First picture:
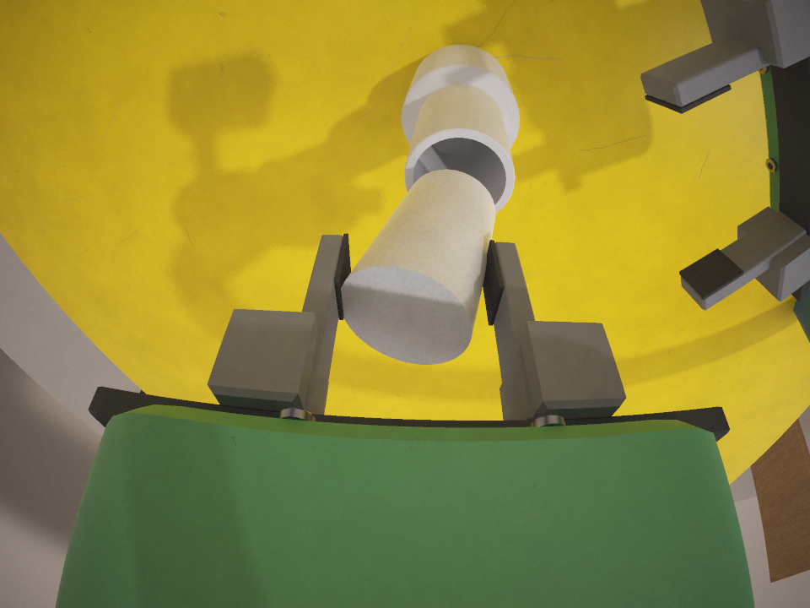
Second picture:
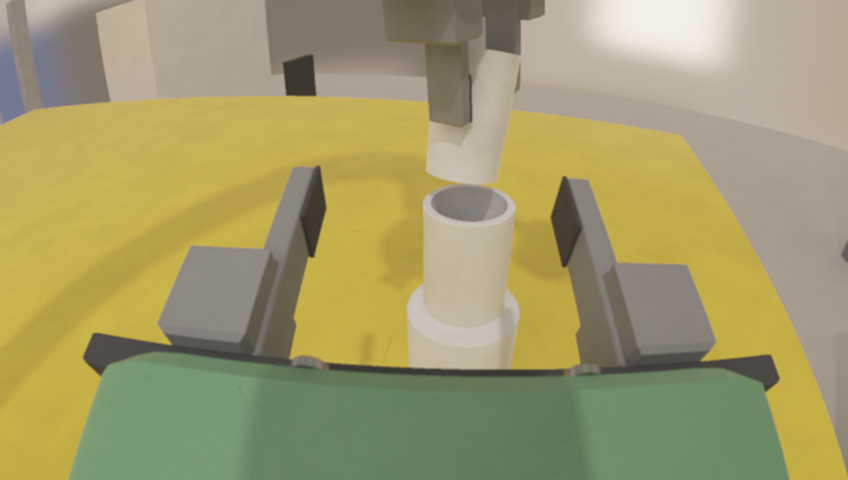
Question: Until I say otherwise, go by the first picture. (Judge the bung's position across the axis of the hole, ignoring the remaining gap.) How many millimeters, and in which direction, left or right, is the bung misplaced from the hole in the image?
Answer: 2 mm, left
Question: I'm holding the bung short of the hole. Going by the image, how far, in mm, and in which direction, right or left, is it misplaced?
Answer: 2 mm, left
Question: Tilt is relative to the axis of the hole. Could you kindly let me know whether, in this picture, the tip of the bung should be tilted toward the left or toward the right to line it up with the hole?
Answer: The tip should be tilted toward the left.
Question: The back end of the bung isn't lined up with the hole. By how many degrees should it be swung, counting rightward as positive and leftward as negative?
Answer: +10.9°
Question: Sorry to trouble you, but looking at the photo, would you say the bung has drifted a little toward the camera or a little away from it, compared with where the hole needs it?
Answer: away
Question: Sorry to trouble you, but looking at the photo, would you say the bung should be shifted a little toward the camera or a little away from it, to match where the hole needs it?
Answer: toward
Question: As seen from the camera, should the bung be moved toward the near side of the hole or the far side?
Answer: near
